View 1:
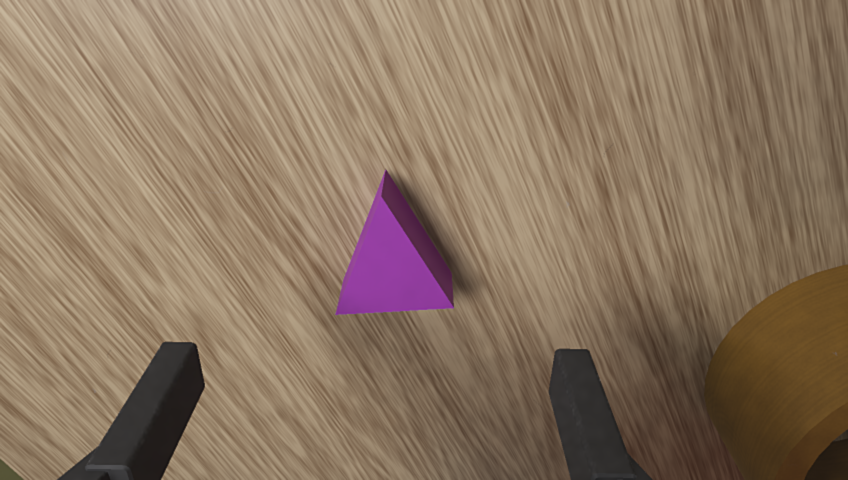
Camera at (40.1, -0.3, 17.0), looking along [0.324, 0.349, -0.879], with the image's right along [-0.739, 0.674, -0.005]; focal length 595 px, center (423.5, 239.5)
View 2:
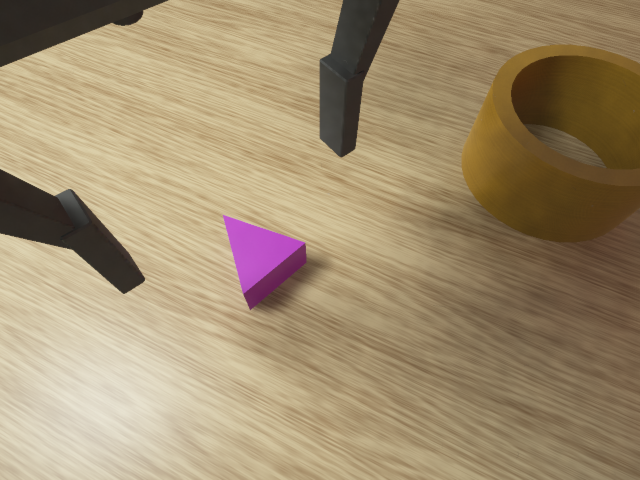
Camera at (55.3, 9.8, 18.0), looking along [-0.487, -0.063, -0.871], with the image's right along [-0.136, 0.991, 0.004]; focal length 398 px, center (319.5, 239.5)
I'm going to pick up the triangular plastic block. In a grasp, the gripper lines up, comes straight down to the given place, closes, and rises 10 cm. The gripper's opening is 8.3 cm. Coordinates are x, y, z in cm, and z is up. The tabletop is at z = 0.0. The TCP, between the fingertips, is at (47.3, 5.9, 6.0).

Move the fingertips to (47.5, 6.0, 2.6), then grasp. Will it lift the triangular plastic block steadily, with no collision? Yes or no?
No

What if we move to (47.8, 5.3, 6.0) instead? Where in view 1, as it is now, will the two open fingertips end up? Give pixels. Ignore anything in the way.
(170, 361) and (521, 367)

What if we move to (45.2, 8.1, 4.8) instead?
(338, 340) and (660, 345)

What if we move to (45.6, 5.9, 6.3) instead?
(245, 332) and (614, 338)
